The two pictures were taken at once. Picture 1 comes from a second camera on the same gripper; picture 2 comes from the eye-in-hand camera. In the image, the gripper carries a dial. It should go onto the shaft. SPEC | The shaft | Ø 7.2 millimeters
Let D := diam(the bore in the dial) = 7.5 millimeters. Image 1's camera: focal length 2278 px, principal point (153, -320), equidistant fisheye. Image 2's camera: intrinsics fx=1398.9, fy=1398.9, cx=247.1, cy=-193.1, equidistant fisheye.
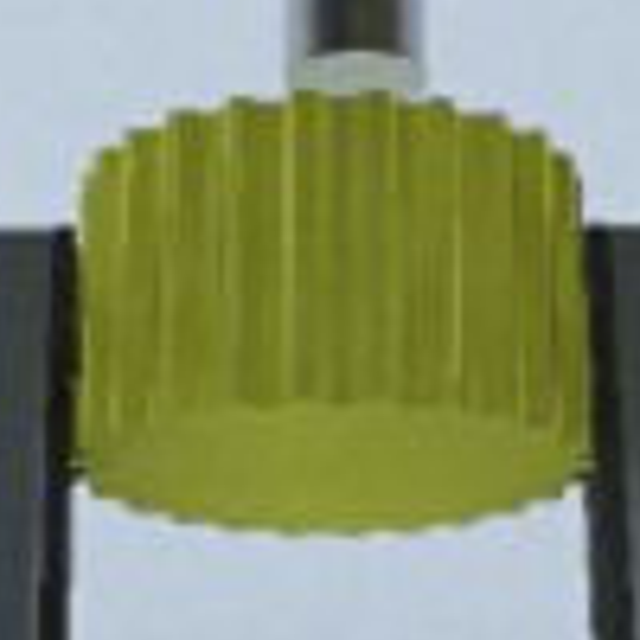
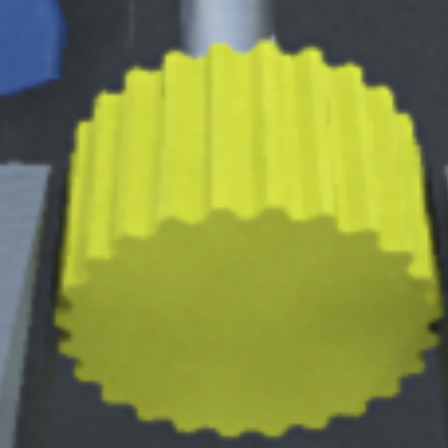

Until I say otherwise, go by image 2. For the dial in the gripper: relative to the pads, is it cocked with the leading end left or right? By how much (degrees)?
Left, 1°
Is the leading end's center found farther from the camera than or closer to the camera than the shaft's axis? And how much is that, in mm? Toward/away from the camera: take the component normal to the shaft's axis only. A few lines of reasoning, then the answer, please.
Image 2: leading end at (245, 170), shaft at (226, 102)
Image 1: leading end at (331, 192), shaft at (356, 84)
Let g be the gap along the axis, d the offset away from image 2's camera, and s the offset to the right in image 2
s ≈ 1.4 mm
In image 2 it looks 4.8 mm out along the axis: 0.7 g + 0.72 d - 0.01 s = 4.8
In image 1 it looks 5.3 mm out along the axis: 0.9 g - 0.43 d - 0.03 s = 5.3
Solving: g = 6.2 mm, d = 0.6 mm
=> Farther, 0.6 mm
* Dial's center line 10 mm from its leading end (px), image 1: (331, 389)
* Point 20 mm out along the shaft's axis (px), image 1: (364, 469)
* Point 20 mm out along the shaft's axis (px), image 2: (224, 323)
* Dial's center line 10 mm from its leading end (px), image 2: (248, 281)
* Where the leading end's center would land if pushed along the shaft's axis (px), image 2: (245, 108)
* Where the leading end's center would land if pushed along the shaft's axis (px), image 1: (329, 78)
